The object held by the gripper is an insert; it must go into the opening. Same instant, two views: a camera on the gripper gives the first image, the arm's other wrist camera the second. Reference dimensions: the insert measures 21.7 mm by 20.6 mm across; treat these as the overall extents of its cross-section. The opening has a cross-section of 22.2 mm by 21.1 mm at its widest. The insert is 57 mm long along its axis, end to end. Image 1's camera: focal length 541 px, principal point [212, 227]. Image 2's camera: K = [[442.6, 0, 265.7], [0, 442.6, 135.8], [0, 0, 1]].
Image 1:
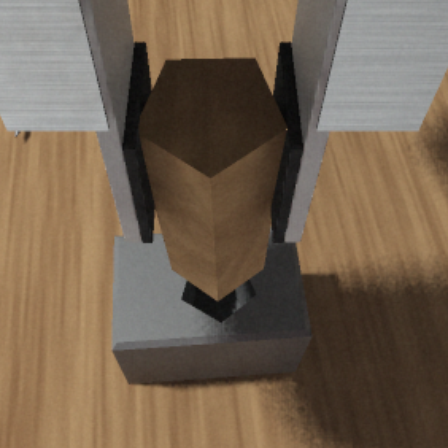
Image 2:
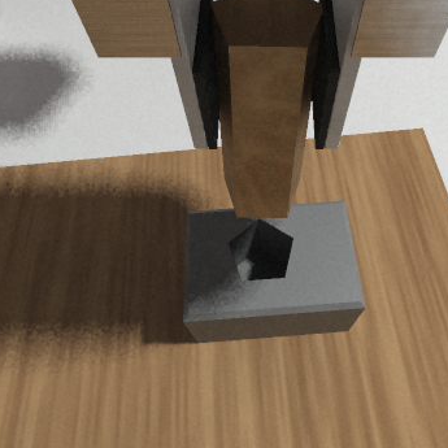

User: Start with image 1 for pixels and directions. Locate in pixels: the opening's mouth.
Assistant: [218, 285]
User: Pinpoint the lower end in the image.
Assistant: [217, 255]
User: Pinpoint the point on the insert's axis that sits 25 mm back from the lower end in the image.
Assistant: [215, 208]
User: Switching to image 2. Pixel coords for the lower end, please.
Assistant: [262, 188]
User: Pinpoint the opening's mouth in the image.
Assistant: [261, 250]
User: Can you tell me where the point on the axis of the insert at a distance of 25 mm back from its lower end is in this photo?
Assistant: [264, 130]
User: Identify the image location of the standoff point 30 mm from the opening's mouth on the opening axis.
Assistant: [260, 212]
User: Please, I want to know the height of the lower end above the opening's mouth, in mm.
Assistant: 32 mm
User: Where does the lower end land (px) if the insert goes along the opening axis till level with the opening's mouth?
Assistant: [263, 232]
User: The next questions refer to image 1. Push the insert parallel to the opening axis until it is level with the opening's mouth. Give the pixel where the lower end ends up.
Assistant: [216, 306]
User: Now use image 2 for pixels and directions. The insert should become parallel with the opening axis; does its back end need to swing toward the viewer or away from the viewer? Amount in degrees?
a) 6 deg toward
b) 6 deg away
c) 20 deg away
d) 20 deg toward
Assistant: a
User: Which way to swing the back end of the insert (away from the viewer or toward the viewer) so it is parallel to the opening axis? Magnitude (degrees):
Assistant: toward, 6 deg
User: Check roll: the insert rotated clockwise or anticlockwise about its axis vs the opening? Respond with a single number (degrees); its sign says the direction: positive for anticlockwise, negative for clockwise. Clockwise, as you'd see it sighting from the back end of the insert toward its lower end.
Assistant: -4
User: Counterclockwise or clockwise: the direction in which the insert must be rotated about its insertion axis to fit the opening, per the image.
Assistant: counterclockwise
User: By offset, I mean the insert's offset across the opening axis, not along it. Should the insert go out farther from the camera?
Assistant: No
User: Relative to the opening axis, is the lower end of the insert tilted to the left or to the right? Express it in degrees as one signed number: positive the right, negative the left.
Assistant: -2
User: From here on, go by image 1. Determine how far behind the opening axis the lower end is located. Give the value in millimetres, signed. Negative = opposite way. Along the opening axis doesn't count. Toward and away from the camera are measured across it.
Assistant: -6
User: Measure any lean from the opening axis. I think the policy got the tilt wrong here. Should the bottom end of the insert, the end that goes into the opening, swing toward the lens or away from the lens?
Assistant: toward
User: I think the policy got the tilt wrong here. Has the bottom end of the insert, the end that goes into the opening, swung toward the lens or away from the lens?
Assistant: away
